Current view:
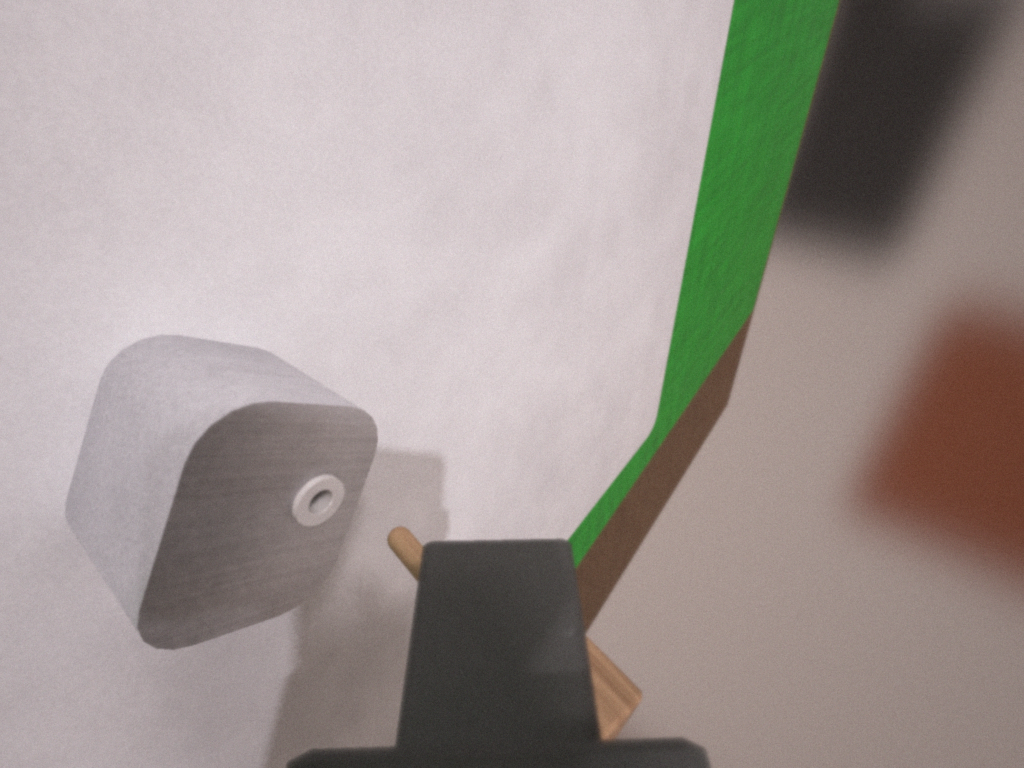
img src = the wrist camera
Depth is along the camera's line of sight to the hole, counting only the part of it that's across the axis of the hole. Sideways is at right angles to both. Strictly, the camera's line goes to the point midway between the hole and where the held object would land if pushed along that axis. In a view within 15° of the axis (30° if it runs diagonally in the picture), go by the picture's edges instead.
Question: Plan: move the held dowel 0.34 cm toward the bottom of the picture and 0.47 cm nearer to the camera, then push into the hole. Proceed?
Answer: No. Tilt the held dowel's back end 9° toward the top of the picture, pivoting on its tip. Then make that move, and slide it straight in.
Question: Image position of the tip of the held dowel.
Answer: [393, 531]
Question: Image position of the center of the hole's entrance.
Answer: [321, 502]
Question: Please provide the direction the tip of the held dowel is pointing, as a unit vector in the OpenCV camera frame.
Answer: [-0.68, -0.48, 0.56]
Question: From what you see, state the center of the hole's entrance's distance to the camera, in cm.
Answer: 9.0 cm
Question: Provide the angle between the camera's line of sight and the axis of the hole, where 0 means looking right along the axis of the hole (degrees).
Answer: 49°
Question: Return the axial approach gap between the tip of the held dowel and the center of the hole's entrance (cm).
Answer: 1.17 cm
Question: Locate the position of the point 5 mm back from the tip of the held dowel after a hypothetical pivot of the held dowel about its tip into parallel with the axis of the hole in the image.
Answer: [414, 547]
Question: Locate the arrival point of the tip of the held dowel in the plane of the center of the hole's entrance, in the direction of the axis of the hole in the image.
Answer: [349, 497]
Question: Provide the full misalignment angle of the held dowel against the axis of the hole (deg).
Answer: 9°
